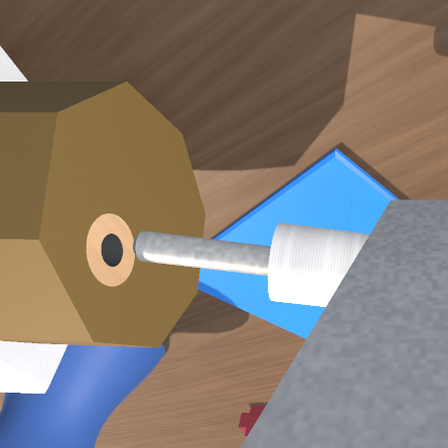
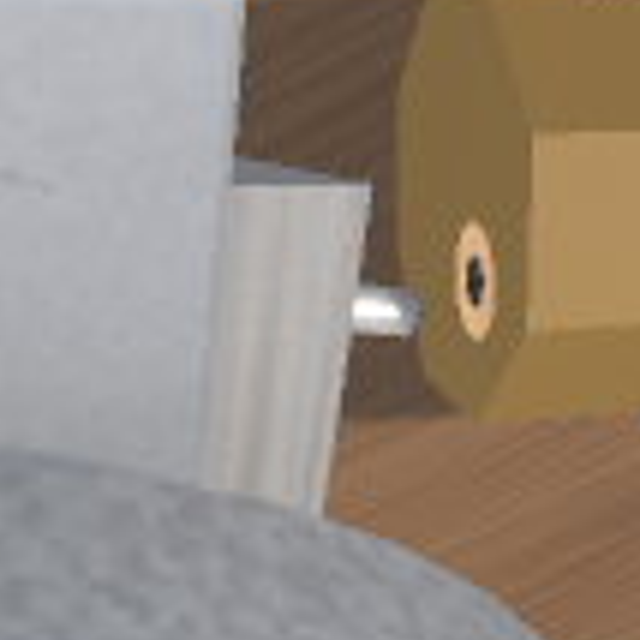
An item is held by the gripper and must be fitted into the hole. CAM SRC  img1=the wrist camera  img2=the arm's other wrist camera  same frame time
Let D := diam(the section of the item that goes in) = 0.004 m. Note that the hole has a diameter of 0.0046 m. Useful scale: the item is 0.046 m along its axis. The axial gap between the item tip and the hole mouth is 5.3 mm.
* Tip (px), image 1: [138, 245]
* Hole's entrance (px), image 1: [112, 250]
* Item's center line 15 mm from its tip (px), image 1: [254, 259]
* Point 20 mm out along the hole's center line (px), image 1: [254, 253]
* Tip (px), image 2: [414, 313]
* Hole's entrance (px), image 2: [475, 280]
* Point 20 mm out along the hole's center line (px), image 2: [245, 291]
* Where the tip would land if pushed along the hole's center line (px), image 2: [473, 310]
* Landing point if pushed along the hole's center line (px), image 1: [99, 244]
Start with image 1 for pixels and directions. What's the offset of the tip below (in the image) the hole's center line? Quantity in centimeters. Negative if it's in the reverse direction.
-0.07
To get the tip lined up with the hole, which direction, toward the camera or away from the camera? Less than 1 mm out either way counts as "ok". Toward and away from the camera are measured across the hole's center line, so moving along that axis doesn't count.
Away
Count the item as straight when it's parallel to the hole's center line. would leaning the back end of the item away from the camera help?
no
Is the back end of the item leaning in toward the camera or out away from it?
away
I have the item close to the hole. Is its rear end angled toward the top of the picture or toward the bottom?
Bottom
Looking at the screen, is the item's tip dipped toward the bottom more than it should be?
No
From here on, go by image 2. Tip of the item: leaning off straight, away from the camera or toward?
Away
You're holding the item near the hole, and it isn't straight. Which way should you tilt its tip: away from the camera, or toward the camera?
toward
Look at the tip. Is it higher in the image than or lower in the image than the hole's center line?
Lower
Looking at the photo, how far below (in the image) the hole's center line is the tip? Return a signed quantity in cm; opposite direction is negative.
0.25
